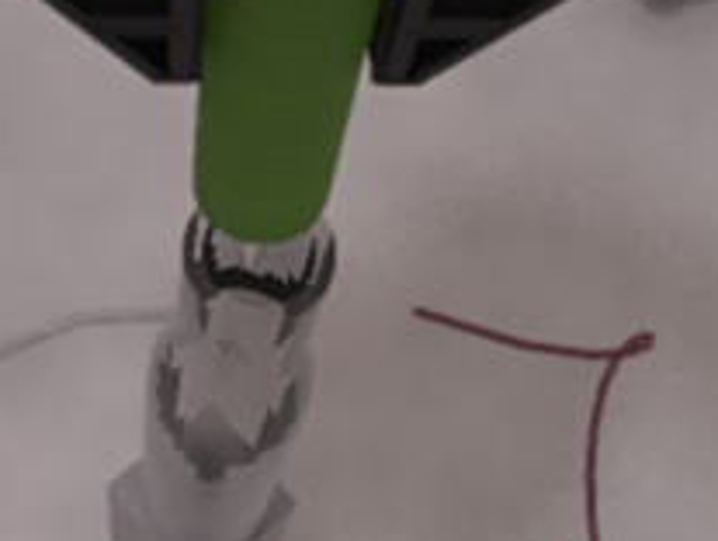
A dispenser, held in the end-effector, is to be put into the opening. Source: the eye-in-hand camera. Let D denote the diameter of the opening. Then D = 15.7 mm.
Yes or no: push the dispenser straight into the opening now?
No. Tilt the dispenser's upper end 3.4° to the near side, pivoting on its bottom. Shift the dispenser 2 mm to the far side. Then slide it straight in.
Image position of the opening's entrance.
[259, 251]
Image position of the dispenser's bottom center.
[248, 262]
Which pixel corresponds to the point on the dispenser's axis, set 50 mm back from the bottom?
[285, 27]
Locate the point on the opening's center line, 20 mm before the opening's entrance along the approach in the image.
[275, 183]
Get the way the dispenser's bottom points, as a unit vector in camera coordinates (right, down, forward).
[-0.01, 0.27, 0.96]
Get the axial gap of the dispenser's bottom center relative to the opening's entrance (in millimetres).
1 mm
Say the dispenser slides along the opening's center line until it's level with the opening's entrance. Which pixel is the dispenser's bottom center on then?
[248, 264]
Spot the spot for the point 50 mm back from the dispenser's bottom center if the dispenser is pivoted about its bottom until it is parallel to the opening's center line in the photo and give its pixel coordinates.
[293, 56]
